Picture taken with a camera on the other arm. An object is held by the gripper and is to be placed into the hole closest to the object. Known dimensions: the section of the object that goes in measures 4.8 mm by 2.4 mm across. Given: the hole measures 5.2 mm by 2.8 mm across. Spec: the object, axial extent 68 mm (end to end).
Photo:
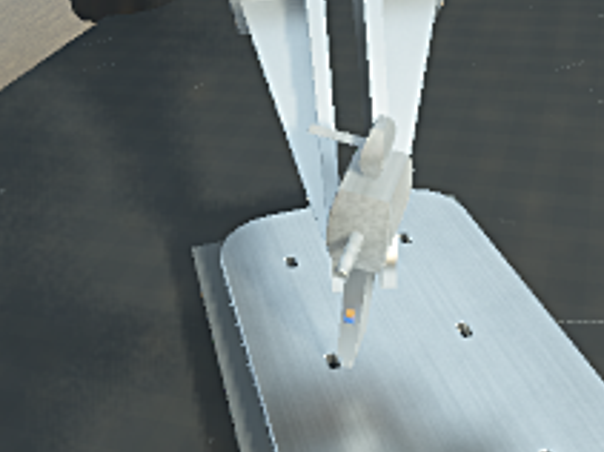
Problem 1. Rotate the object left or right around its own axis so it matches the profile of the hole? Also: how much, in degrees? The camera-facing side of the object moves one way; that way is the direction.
Unclear from this view: somewhere between 20° right and 68° right. I'd look again from closer, or from another side.
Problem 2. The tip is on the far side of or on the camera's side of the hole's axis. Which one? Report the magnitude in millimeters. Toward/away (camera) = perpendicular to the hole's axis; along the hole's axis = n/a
camera's side, 7 mm
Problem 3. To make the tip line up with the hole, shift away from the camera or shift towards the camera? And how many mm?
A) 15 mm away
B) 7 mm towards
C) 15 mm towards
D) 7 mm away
D
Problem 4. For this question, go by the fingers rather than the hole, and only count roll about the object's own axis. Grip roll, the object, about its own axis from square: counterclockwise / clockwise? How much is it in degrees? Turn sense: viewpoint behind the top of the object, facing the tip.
Unclear from this view: probably between 44° clockwise and 4° counterclockwise. A closer look or another angle would help.
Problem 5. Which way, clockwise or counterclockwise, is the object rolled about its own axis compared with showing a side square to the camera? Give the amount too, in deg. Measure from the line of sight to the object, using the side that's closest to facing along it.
Hard to tell from this view: probably between 42° clockwise and 6° counterclockwise. A closer look or another angle would help.
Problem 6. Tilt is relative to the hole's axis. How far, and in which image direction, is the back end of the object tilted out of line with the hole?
5° to the right
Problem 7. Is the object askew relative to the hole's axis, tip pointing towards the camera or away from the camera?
away
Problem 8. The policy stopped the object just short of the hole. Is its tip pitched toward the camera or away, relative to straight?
Its tip is pitched away from the camera.
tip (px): (349, 359)
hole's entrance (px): (332, 360)
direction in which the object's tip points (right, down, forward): [-0.03, 0.52, 0.86]
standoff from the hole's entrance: 7 mm
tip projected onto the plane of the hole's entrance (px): (350, 380)
